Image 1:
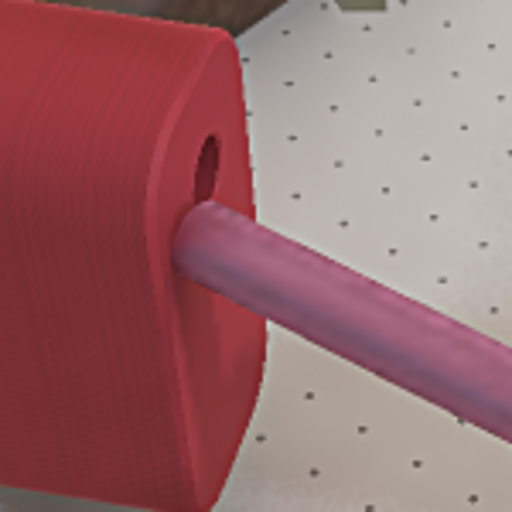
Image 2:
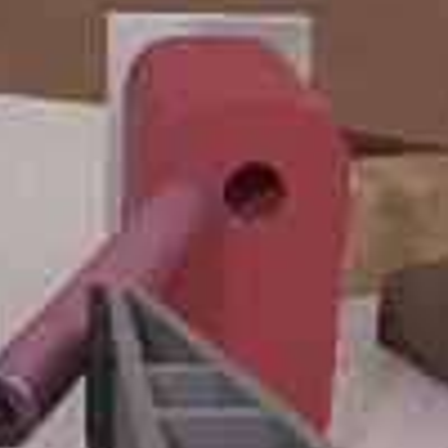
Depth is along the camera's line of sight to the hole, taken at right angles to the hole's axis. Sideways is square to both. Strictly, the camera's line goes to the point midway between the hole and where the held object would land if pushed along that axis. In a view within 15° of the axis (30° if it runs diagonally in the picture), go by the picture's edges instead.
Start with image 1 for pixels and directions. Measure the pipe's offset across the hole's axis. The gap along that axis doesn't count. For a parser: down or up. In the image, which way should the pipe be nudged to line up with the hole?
up
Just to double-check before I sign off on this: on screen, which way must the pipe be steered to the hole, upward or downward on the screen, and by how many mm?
Upward, 6.3 mm
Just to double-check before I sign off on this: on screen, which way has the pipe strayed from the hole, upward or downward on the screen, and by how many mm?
Downward, 6.3 mm
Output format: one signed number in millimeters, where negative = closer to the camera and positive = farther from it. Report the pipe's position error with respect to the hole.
-6.0
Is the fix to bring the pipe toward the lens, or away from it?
Away from the lens, 6.0 mm.
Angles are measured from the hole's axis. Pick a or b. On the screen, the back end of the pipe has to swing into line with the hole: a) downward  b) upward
b
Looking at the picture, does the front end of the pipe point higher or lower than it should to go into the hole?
higher
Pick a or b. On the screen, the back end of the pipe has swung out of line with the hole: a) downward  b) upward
a
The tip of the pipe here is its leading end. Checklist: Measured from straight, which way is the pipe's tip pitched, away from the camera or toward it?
The tip is pitched 14° away from the camera.
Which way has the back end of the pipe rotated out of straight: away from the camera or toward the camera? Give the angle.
Toward the camera, 14°
